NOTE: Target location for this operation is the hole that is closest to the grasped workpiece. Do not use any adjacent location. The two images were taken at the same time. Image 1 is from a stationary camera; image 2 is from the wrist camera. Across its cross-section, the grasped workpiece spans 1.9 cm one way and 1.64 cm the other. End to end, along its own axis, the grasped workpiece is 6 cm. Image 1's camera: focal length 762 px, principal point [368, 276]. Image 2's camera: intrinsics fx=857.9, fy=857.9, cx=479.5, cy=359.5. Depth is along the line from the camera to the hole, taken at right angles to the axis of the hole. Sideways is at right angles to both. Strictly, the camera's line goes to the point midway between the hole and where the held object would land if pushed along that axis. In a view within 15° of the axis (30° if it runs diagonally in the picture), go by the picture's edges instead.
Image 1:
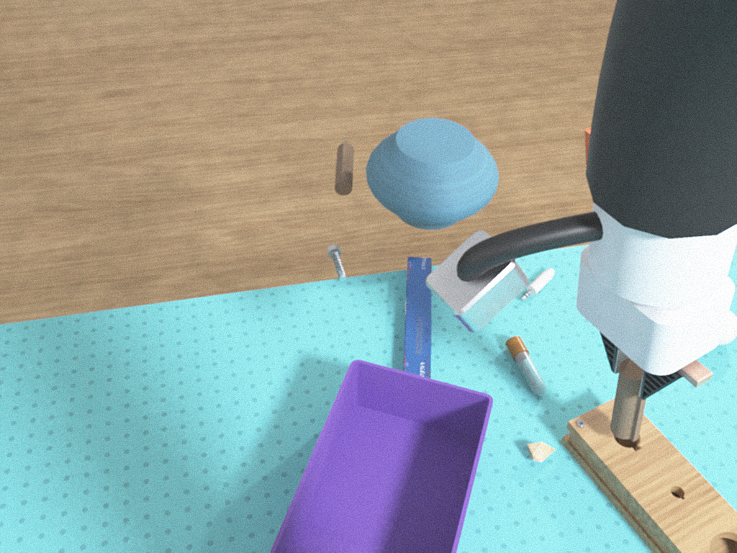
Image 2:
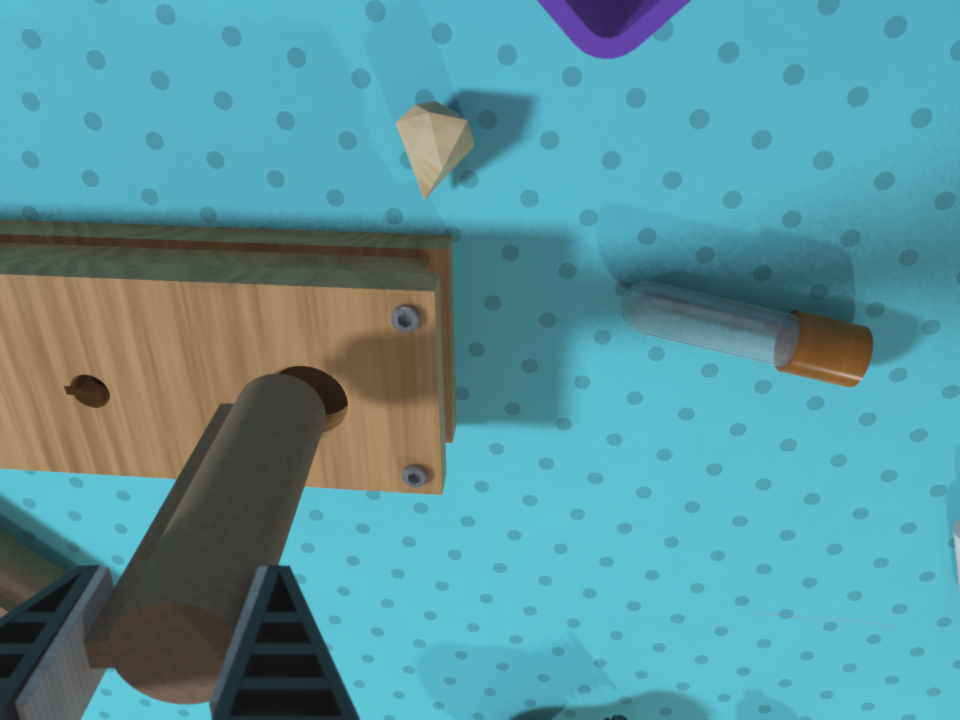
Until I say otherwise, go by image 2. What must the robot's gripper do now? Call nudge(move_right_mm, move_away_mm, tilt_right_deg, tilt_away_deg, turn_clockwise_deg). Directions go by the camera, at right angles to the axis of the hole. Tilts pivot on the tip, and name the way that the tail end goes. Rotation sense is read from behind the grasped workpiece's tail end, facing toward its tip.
nudge(3.5, 6.7, -2, 8, 0)
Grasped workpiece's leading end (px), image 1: [623, 428]
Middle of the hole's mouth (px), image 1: [626, 436]
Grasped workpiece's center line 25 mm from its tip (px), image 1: [627, 404]
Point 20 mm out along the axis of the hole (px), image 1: [634, 418]
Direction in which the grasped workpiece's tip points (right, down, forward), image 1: [0.12, 0.72, 0.69]
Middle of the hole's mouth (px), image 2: [306, 402]
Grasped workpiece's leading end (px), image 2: [280, 413]
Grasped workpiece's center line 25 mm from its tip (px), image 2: [247, 490]
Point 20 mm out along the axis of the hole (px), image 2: [277, 465]
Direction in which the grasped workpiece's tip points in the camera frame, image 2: [0.00, -0.43, 0.90]
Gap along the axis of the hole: 0.014 m
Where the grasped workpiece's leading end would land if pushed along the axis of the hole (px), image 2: [302, 371]
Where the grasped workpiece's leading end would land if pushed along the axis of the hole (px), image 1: [617, 440]
